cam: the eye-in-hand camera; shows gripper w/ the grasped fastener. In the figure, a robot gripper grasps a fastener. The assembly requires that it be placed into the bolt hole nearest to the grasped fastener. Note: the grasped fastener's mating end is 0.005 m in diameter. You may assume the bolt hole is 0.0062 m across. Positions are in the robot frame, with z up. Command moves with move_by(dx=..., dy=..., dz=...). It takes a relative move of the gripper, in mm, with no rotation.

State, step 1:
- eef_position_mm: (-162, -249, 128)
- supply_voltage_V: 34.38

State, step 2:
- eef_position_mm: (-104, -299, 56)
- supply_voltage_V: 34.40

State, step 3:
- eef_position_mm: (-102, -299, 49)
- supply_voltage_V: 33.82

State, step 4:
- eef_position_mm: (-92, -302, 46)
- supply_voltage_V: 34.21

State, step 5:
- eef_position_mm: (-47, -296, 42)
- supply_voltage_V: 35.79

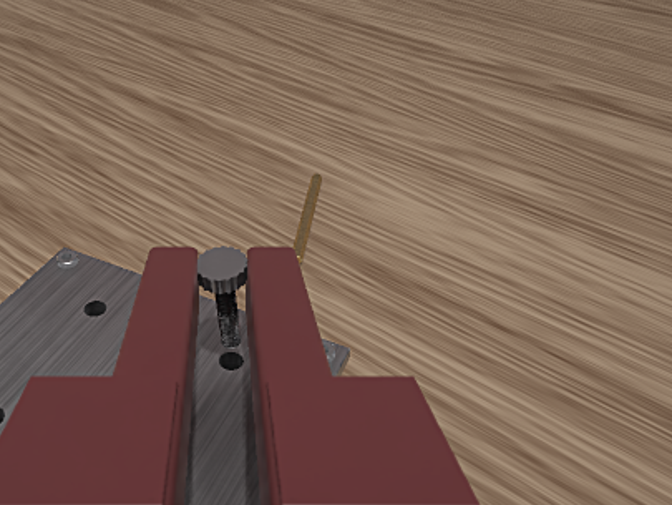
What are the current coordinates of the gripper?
(-47, -296, 42)
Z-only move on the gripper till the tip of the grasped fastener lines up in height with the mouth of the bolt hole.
move_by(dx=0, dy=0, dz=-7)
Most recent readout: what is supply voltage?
35.79 V
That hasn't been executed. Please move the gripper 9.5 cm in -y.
move_by(dx=0, dy=-95, dz=0)
